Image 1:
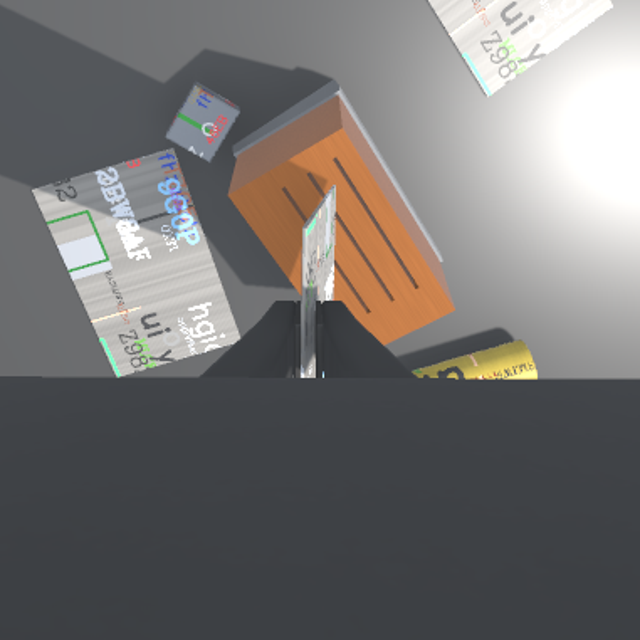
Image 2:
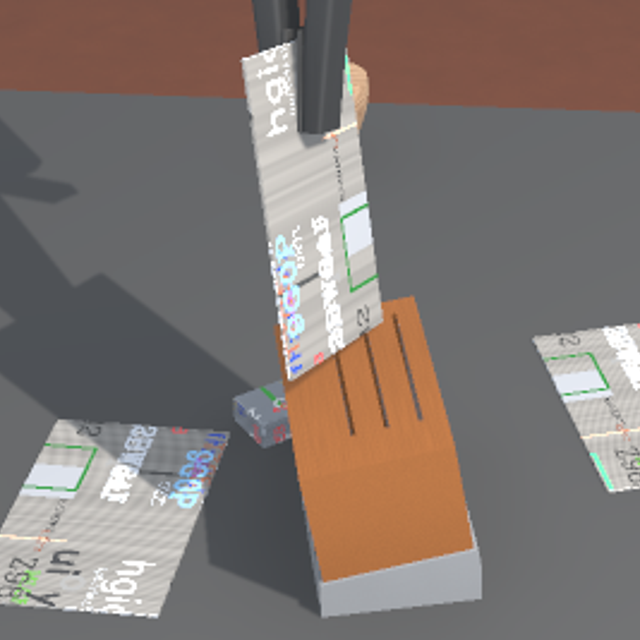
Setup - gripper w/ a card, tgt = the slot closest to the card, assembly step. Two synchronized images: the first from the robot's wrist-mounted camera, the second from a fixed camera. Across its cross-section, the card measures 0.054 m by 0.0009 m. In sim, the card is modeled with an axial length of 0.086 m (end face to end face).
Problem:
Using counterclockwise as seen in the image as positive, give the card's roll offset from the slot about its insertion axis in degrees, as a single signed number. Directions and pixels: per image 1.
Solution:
-31.8
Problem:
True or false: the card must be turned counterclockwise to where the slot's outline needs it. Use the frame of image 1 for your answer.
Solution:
True
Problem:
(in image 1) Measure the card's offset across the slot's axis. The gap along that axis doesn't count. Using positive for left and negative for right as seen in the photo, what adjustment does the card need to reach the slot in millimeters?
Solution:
+1.2 mm
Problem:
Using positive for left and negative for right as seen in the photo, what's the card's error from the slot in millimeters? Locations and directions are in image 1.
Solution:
-1.2 mm
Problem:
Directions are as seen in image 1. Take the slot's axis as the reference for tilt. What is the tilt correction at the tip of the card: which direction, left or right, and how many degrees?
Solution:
Left, 4.8°
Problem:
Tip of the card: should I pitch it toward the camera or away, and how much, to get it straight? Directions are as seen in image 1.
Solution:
Toward, 17.7°
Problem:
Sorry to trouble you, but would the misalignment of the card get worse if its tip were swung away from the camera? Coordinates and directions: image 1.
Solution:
Yes
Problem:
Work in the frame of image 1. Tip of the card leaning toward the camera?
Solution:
No
